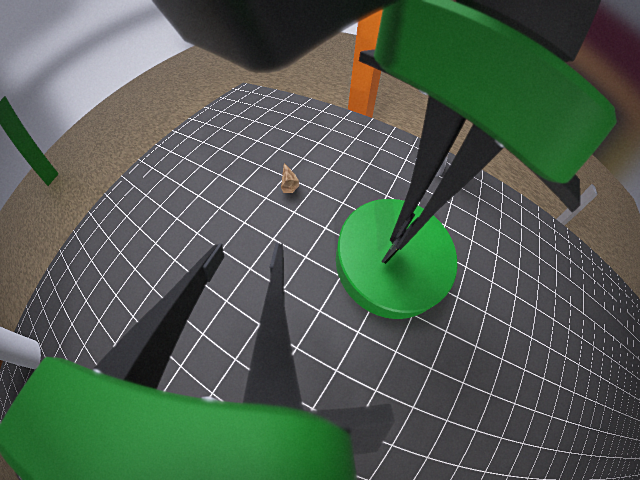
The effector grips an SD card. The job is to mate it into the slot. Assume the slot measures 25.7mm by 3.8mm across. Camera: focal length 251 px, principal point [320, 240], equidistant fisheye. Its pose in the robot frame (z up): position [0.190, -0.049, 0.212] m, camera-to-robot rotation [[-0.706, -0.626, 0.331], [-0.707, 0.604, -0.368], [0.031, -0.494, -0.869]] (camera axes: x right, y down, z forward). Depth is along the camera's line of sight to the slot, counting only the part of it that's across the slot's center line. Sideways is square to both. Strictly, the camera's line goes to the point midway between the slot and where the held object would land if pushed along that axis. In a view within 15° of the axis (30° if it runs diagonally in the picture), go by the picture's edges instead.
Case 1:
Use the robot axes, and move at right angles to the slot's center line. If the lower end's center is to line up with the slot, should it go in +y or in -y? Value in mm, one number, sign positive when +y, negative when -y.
-5.9
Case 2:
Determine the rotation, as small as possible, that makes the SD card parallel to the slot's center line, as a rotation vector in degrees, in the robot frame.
[-1, 1, 0]
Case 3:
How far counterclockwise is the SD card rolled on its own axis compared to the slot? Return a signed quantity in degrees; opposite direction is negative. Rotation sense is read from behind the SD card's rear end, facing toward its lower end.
-2
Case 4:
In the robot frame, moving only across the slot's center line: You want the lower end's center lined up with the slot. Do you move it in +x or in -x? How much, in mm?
0.2 mm -x
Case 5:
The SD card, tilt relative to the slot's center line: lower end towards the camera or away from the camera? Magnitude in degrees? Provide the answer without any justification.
1° towards
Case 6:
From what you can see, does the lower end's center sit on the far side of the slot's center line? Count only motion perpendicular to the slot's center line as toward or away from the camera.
No
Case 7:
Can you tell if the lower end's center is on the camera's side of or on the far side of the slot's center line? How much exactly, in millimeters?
5.8 mm to the camera's side
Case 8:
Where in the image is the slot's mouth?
[392, 253]
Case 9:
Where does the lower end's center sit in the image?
[390, 253]
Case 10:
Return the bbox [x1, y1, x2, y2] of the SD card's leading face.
[381, 244, 400, 263]
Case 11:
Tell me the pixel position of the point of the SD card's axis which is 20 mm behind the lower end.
[398, 241]
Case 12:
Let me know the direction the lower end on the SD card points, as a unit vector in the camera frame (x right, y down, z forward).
[-0.06, 0.49, 0.87]
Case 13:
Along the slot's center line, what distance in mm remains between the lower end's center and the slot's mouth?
7.3 mm
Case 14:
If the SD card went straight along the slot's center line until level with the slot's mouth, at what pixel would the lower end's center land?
[388, 257]
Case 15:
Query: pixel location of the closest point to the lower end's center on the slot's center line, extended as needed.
[395, 249]
